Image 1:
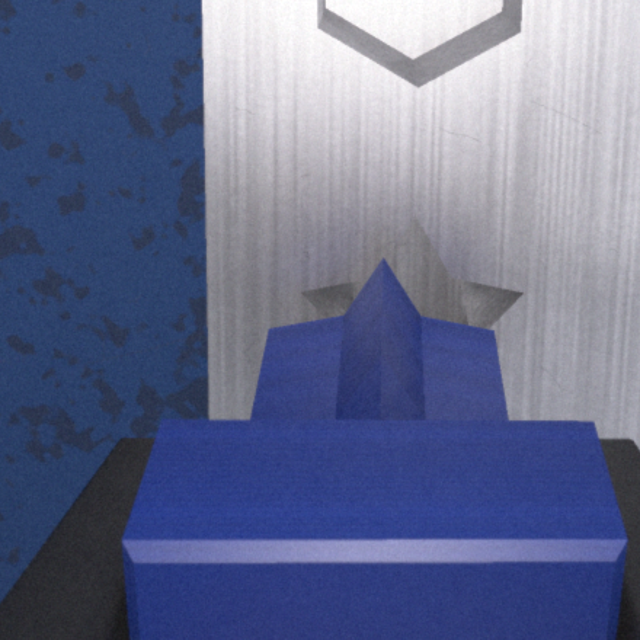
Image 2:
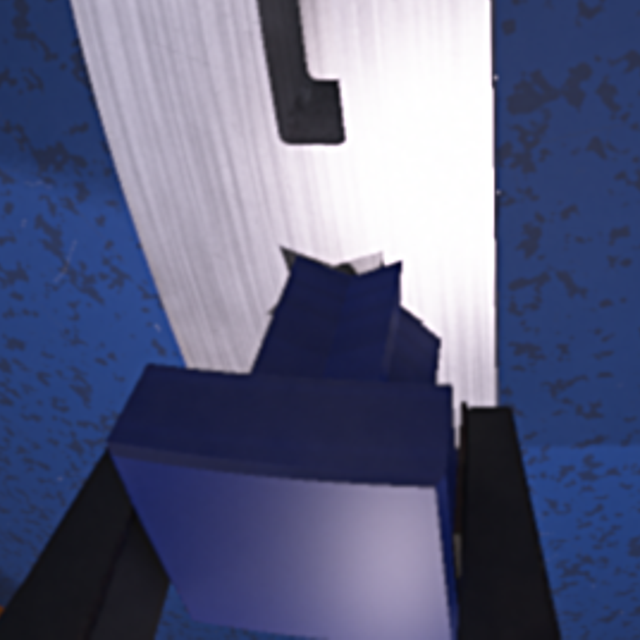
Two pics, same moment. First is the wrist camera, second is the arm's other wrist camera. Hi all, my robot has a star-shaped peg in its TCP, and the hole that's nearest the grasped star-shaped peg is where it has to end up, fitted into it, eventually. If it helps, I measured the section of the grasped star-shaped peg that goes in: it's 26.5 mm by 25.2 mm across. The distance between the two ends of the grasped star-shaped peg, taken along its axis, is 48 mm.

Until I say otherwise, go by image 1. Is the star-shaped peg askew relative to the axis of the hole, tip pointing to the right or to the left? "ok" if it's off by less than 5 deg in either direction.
ok
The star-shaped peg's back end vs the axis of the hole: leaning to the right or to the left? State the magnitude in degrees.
left, 1 deg
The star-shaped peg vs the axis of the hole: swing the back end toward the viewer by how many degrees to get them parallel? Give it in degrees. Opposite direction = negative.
8
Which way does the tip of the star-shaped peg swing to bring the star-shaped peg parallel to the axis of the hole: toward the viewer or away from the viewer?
away
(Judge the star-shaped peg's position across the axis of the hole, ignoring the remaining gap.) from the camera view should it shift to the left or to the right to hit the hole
to the right
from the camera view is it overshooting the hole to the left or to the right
to the left
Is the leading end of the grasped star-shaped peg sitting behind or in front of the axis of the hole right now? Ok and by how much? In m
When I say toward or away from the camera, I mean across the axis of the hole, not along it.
behind, 0.0018 m
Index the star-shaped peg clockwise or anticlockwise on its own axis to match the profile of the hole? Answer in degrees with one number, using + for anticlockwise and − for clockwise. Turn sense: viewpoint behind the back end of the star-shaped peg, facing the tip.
0
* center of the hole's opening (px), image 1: x=412, y=326
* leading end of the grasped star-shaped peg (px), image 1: x=381, y=360
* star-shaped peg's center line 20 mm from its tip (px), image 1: x=379, y=477
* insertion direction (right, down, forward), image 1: [-0.06, -0.20, 0.98]
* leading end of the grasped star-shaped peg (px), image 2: x=356, y=315
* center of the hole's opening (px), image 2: x=340, y=300
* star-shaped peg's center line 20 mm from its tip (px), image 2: x=334, y=403
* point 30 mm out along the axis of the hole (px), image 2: x=305, y=450
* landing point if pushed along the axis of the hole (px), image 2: x=361, y=292
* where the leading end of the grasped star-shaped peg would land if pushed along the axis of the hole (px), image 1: x=381, y=341
